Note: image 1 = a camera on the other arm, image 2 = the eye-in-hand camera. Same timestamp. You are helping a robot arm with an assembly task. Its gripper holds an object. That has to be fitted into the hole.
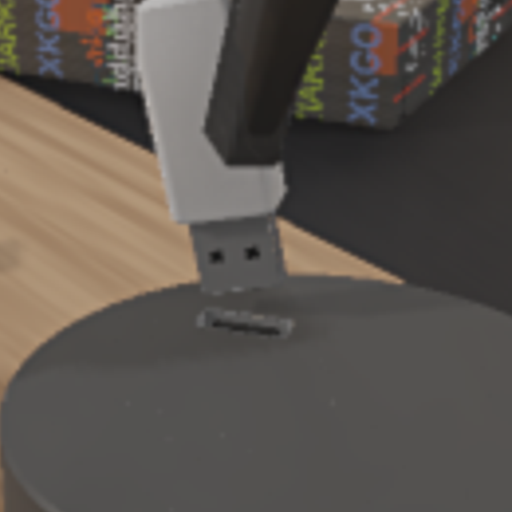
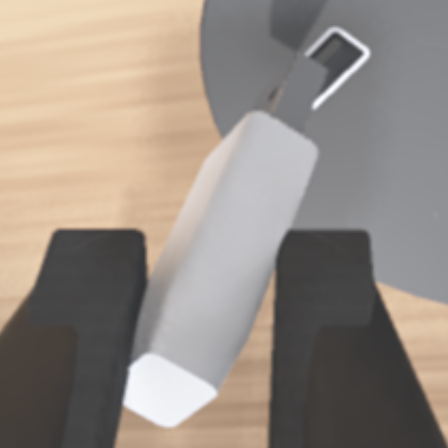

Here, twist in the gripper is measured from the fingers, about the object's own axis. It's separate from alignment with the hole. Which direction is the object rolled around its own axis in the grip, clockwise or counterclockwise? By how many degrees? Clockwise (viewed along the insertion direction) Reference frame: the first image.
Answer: clockwise, 29°
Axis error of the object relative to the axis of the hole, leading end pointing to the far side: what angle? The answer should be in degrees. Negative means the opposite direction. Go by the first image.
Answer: -3
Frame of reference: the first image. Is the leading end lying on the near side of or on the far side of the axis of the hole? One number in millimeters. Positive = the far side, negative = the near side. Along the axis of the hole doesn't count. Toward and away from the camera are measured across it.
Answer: 3.2
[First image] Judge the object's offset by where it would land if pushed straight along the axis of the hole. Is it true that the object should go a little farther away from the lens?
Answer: No
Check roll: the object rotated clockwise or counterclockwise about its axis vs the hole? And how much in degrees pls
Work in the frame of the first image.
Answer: counterclockwise, 5°
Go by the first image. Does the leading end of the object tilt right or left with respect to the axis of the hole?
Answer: right
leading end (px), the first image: [245, 284]
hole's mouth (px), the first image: [244, 323]
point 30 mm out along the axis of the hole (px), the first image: [248, 126]
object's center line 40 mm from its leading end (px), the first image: [190, 15]
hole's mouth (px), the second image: [321, 69]
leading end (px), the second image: [292, 82]
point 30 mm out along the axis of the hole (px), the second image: [273, 235]
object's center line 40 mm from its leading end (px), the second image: [170, 367]
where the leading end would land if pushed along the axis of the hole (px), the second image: [299, 60]
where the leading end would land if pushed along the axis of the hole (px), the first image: [244, 313]
